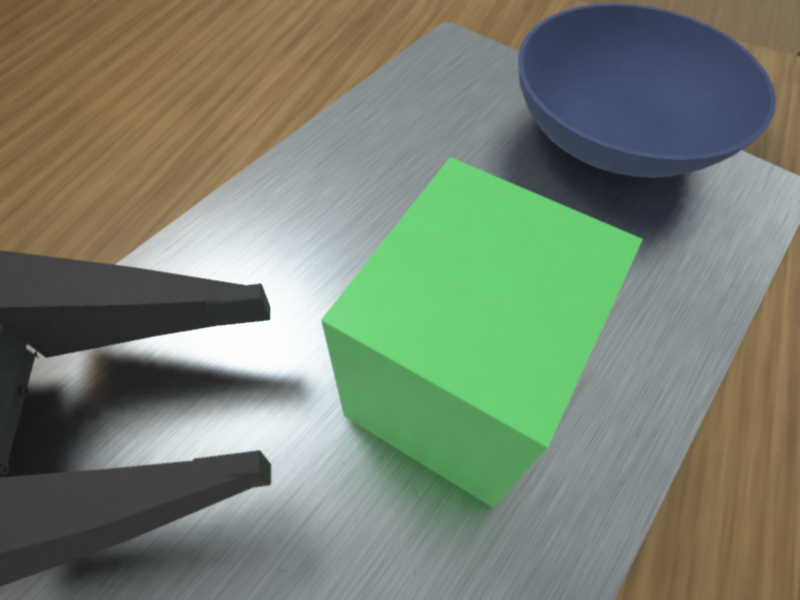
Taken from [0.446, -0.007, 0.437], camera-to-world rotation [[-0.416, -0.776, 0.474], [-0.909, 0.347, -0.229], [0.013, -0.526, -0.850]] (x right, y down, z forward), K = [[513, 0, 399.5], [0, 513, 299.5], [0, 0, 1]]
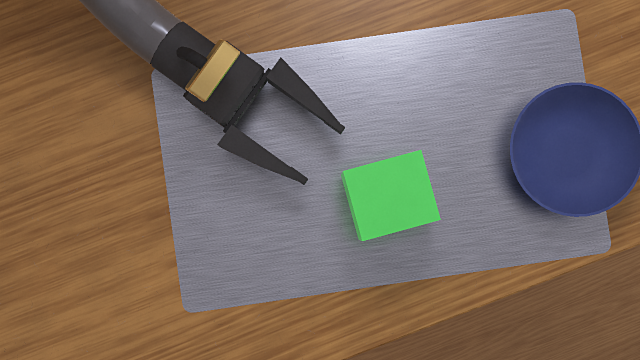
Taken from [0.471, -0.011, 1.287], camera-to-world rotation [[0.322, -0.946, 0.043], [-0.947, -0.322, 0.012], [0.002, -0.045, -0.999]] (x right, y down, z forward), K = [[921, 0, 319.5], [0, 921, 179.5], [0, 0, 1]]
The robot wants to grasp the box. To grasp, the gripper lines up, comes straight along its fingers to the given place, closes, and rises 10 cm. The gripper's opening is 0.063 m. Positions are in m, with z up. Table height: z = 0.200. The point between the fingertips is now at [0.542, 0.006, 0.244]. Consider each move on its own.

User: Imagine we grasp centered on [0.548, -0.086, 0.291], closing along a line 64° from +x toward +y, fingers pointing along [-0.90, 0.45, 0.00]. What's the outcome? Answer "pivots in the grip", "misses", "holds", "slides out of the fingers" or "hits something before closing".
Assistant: hits something before closing

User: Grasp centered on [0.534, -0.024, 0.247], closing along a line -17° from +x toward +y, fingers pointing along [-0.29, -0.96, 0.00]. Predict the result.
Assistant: It slips out as the fingers close.

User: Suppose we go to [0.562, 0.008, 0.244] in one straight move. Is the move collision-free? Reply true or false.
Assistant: true
